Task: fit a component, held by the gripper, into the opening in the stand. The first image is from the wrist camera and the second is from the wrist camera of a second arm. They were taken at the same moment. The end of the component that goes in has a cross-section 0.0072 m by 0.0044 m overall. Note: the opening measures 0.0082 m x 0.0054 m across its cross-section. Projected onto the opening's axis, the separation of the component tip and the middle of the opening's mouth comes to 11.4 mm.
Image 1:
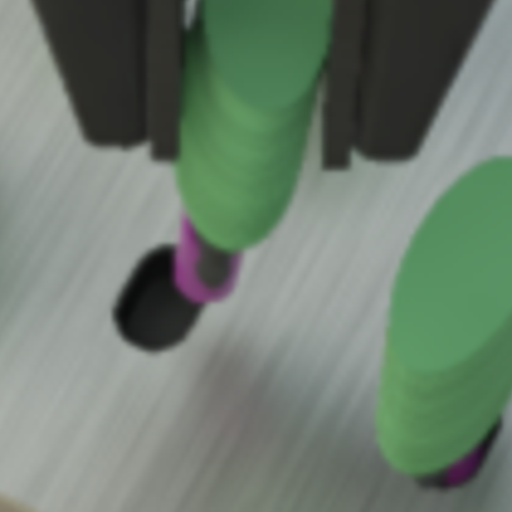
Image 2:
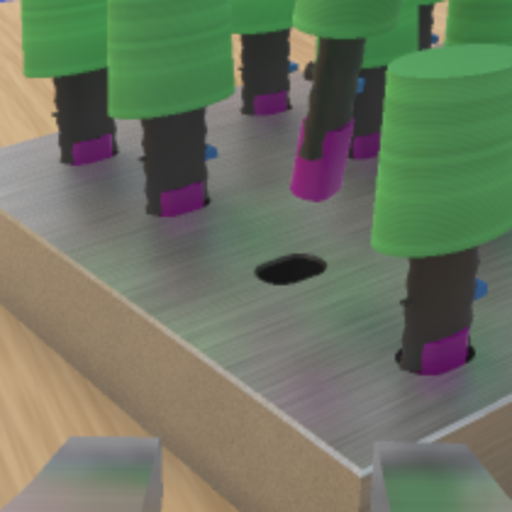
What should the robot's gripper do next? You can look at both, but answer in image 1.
Swing the component's back end 8° left and 2° closer to the camera, pivoting on its tip. Turn it 25° clockwise, as seen from its back end. Shift the component 3 mm left and 2 mm farther from the camera. Then slide it straight in.
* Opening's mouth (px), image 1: (163, 297)
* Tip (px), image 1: (207, 259)
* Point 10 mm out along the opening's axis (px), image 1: (156, 242)
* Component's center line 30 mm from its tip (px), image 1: (257, 41)
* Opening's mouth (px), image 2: (291, 268)
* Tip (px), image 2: (315, 189)
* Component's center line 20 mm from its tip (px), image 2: (348, 12)
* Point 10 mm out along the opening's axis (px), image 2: (291, 189)
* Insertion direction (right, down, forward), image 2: [0.01, 0.79, 0.61]
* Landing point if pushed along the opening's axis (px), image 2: (313, 282)
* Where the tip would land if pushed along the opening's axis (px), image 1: (213, 320)
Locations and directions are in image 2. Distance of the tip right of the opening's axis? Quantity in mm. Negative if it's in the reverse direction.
+3
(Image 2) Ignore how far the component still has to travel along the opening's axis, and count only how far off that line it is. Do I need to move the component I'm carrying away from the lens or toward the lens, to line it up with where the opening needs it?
I need to move it away from the lens.
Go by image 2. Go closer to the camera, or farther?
Farther.
